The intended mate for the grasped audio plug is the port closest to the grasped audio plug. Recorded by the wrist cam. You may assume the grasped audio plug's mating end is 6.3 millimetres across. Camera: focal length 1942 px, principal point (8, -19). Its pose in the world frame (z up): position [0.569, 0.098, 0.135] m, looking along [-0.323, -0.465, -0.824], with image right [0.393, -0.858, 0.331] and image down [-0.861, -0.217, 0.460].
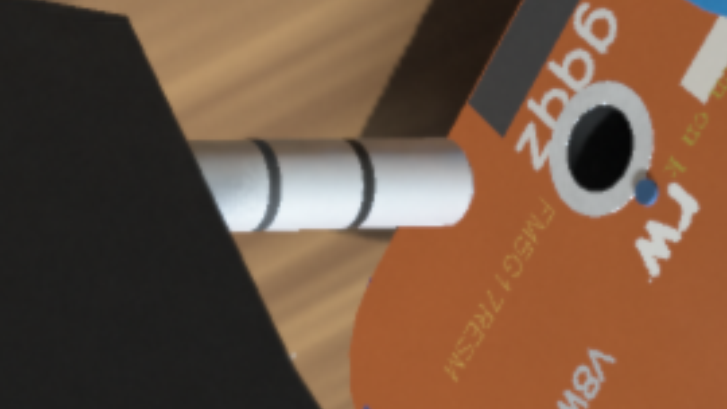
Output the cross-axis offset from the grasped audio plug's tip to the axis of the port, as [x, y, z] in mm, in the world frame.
[2.8, 0.0, -5.5]
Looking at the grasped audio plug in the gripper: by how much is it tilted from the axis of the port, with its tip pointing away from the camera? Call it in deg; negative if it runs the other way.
-5
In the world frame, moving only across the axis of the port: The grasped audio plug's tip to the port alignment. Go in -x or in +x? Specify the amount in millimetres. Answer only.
+x, 3 mm
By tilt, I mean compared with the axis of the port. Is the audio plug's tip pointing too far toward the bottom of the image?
No
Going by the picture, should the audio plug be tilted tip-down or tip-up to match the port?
tip-down
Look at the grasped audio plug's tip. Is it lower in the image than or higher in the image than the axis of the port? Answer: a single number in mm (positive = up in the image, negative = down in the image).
-5
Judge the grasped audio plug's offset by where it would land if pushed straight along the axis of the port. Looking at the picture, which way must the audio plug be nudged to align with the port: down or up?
Up
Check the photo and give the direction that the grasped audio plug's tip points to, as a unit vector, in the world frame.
[0.22, -0.98, 0.00]
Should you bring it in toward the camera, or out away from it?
Out away from it
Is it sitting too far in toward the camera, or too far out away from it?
Too far in toward the camera
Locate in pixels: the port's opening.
(599, 148)
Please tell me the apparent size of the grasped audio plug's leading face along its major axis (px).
61 px
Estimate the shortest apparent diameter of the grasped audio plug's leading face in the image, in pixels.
36 px
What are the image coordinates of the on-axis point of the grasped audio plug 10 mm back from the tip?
(338, 183)
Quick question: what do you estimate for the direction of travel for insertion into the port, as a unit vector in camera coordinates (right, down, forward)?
[0.86, 0.21, 0.46]
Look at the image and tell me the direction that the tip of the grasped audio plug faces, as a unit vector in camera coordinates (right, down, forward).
[0.92, 0.02, 0.38]
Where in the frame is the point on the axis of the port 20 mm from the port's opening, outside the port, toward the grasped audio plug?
(405, 103)
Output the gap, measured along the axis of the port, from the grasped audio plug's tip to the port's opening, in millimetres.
17 mm
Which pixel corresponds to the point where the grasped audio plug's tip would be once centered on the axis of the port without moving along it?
(434, 110)
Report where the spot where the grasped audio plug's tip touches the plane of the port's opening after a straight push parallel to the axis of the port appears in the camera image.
(624, 216)
